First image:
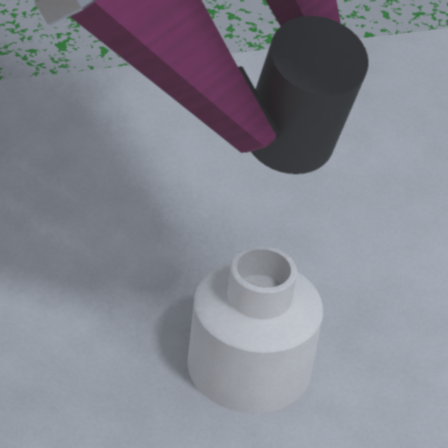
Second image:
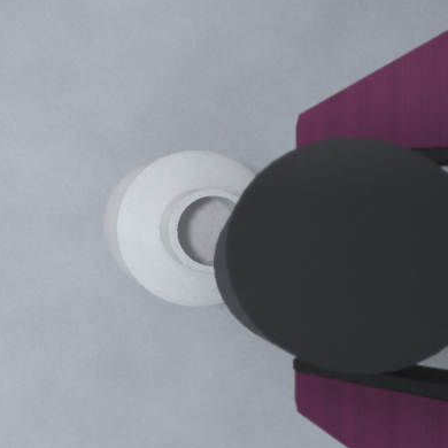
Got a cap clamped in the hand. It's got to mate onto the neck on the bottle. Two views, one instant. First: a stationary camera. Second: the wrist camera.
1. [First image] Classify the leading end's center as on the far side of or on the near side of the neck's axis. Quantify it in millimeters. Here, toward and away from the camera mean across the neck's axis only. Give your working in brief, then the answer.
The first image: leading end at [288, 136], neck at [264, 268]
The second image: leading end at [299, 265], neck at [213, 231]
Let g be the gap along the axis, d the offset away from the first image's camera, and s the offset to the right in the first image
s ≈ 1.1 mm
In the first image it looks 30.7 mm out along the axis: 0.71 g + 0.7 d = 30.7
In the second image it looks 2.8 mm across the axis (down is positive): 0.79 d + 0.61 s = 2.8
Solving: g = 40.6 mm, d = 2.7 mm
Answer: 2.7 mm to the far side
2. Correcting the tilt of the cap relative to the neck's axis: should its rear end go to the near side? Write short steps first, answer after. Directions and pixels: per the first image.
If it were straight, the cap would be seen about 50° from end-on
It's seen about 38° from end-on
Its rear end leans 50 - 38 = 12° to the near side, so its leading end points to the far side
Answer: no
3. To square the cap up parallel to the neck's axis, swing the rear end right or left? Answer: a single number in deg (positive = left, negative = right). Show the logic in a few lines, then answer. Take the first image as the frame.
Leading end at [288, 136]
20 mm back along its center line: [309, 82]
If it were straight, that would be at [299, 66]
The difference has a component of 12.1 px right
At about 4.57 px/mm, that's 12.1 / 4.57 = 2.6 mm
Its rear end leans asin(2.6 / 20) = 7° that way, so its leading end points left
Answer: 7
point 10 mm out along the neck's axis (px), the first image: [268, 239]
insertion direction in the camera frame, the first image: [-0.07, 0.71, 0.70]
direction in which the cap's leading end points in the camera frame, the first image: [-0.17, 0.51, 0.84]
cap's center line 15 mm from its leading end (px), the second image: [321, 260]
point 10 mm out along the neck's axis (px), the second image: [228, 233]
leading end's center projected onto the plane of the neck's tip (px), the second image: [214, 246]
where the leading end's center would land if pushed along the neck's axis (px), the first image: [269, 261]
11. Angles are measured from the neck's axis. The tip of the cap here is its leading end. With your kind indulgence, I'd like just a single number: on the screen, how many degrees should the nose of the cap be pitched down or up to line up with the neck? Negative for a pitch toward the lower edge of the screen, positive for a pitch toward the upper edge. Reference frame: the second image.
+5°
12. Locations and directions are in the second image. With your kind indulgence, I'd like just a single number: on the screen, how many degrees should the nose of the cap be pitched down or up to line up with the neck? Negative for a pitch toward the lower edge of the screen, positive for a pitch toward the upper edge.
+5°
